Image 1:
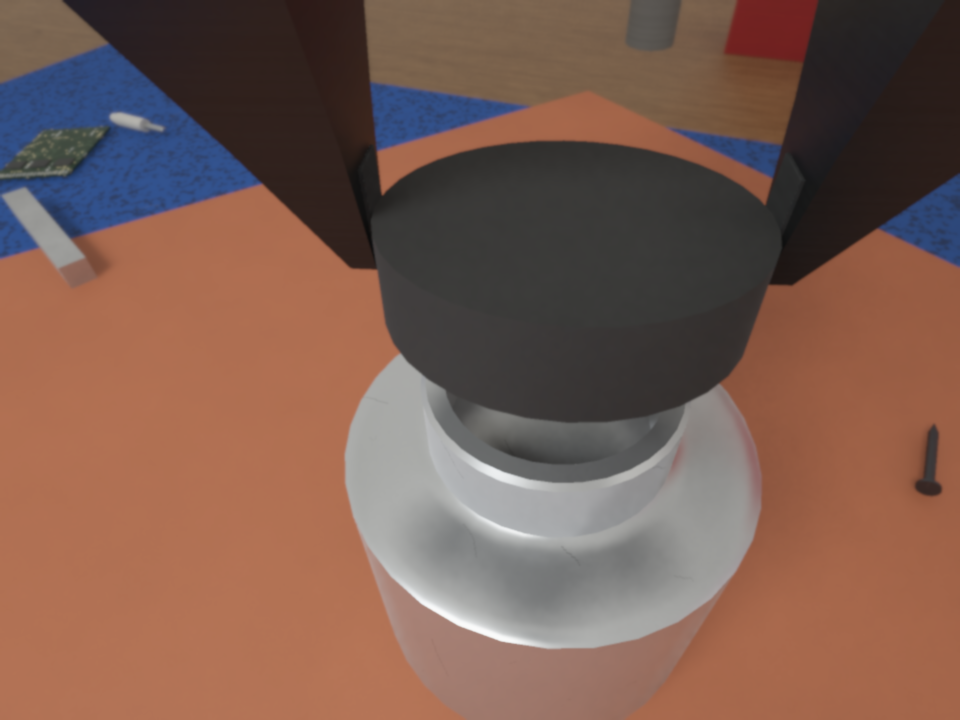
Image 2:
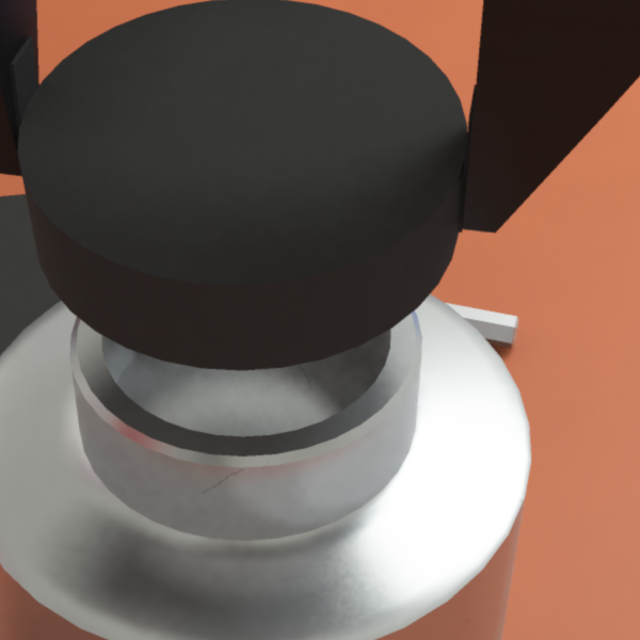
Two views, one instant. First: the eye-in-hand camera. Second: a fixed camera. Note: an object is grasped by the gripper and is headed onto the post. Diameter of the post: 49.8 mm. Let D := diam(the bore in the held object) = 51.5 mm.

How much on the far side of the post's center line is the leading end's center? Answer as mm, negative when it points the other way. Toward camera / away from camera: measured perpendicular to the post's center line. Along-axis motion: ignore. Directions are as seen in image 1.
-2
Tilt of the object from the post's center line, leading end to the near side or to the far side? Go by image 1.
Near side
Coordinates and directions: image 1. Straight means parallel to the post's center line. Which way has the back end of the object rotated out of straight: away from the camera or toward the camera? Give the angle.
Away from the camera, 5°
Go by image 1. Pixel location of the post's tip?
(553, 373)
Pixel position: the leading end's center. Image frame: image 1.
(561, 296)
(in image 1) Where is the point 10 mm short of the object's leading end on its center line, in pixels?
(566, 239)
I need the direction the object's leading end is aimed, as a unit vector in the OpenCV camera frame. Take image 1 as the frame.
[0.02, 0.77, 0.64]
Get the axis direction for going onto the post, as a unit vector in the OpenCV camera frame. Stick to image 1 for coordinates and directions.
[0.03, 0.71, 0.71]
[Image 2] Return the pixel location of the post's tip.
(246, 330)
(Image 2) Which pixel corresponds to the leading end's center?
(247, 212)
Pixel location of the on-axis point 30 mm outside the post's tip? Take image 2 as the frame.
(243, 157)
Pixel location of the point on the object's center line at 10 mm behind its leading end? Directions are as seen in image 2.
(244, 154)
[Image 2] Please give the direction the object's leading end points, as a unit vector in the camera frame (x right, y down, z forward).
[0.00, 0.71, 0.70]
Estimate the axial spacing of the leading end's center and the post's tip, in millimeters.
20 mm
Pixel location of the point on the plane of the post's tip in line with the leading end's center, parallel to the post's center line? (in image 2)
(249, 322)
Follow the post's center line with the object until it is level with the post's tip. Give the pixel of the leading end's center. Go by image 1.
(553, 380)
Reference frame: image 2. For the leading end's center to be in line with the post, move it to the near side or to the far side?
Near side
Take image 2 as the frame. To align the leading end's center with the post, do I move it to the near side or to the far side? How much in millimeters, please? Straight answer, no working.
Near side, 2 mm
